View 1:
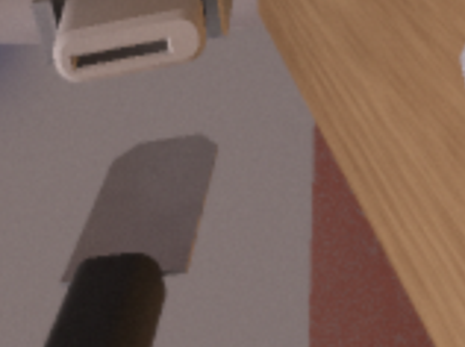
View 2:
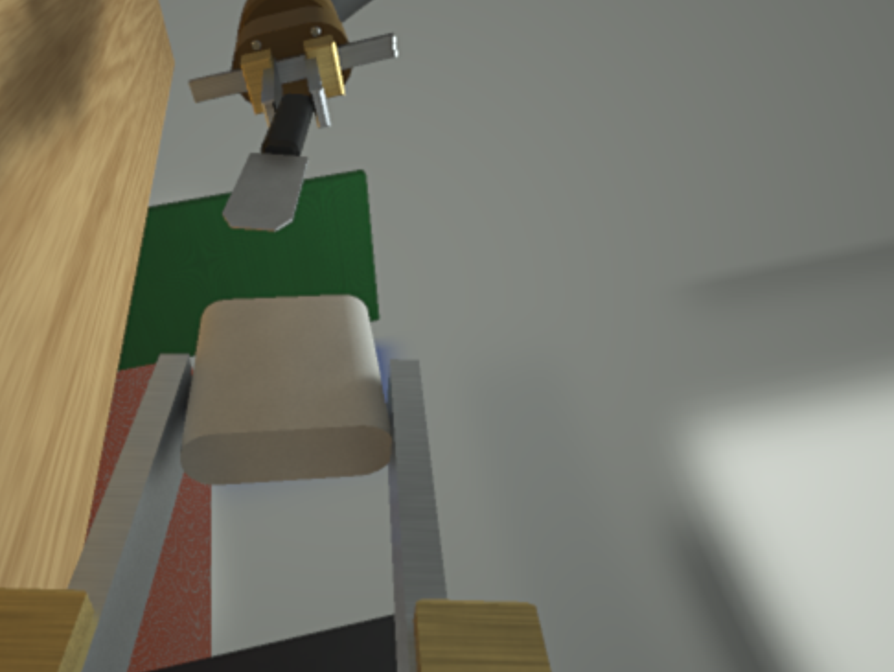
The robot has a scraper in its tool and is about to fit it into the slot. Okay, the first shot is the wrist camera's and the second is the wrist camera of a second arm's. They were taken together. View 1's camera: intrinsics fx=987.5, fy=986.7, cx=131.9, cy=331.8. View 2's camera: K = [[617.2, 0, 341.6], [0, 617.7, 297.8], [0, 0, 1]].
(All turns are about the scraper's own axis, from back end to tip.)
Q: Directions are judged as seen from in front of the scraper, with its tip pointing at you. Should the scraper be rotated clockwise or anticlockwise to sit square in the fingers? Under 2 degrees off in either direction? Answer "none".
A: Anticlockwise
